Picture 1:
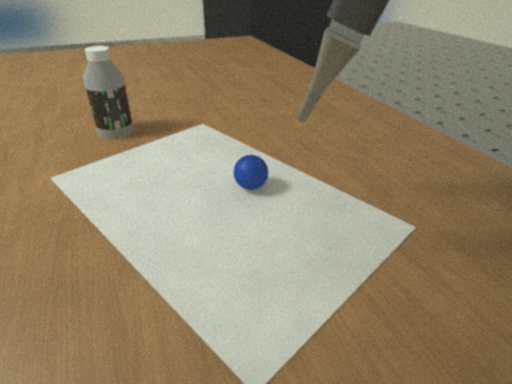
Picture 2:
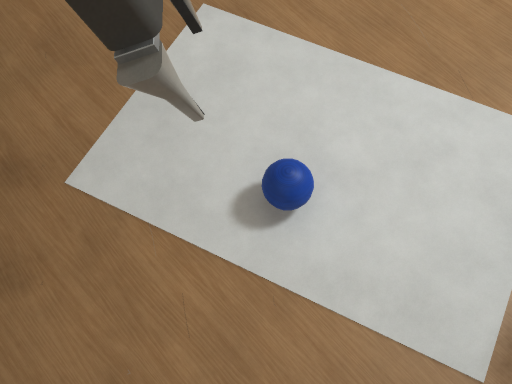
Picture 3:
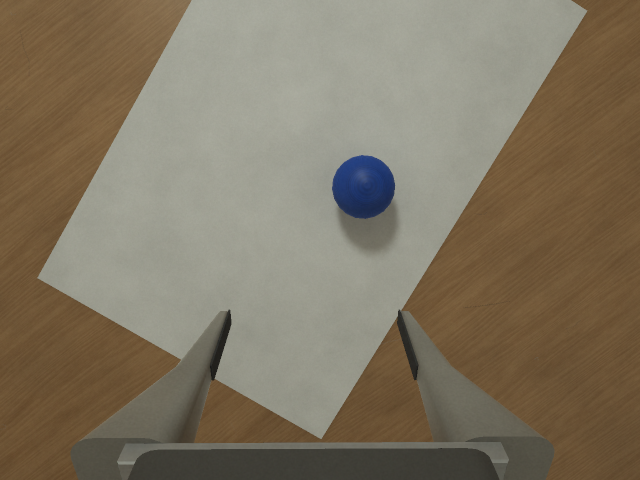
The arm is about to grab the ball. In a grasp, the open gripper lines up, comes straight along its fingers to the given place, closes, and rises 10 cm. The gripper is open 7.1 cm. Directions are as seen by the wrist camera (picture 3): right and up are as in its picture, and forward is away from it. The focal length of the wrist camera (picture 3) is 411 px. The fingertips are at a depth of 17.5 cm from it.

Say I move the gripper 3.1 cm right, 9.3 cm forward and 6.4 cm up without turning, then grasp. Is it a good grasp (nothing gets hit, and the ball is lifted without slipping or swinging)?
Yes.

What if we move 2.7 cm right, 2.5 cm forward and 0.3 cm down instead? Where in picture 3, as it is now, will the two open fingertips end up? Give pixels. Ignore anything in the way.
[298, 313] and [444, 313]

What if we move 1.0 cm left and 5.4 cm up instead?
[208, 189] and [375, 190]

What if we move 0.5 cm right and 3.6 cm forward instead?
[255, 303] and [393, 303]

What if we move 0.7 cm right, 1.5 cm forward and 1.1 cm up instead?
[253, 285] and [406, 285]

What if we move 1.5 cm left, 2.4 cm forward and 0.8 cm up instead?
[211, 290] and [357, 290]

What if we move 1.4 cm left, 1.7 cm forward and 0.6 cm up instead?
[208, 297] and [360, 297]

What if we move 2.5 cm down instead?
[231, 376] and [397, 376]

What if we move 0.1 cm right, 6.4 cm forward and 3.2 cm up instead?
[256, 241] and [378, 241]
